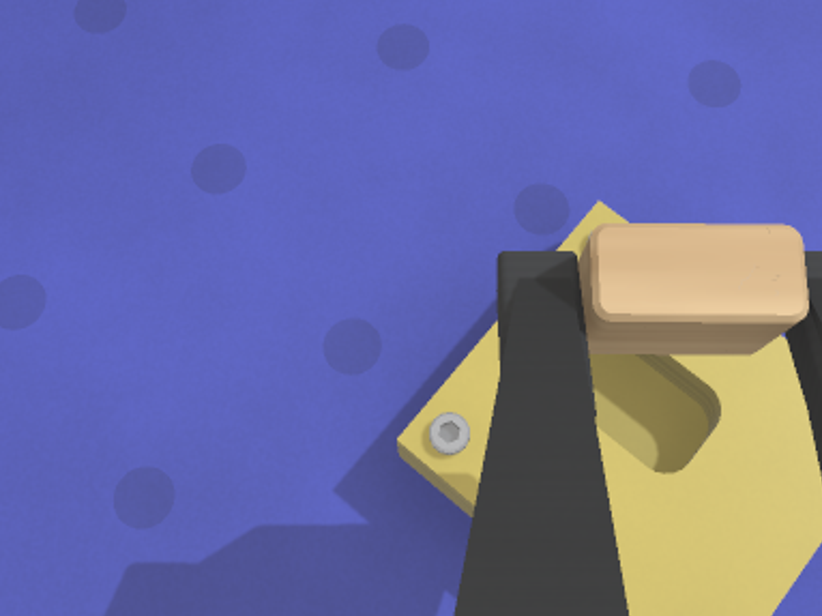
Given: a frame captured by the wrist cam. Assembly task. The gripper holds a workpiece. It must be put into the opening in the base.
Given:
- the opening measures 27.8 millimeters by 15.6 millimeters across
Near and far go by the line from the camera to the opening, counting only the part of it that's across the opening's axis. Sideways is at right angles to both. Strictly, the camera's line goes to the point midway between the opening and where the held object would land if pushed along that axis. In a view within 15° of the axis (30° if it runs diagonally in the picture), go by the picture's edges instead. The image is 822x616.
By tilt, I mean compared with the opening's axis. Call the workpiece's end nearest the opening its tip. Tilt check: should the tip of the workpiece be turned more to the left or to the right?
right

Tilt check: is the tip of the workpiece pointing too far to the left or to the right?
left

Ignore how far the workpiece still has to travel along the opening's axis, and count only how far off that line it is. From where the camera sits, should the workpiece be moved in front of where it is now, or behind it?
behind

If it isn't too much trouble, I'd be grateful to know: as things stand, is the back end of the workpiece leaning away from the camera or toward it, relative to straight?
Toward

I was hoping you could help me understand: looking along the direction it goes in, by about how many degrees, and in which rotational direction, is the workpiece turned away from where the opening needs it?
40° counterclockwise

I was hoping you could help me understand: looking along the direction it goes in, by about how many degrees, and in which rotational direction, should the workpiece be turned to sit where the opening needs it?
40° clockwise
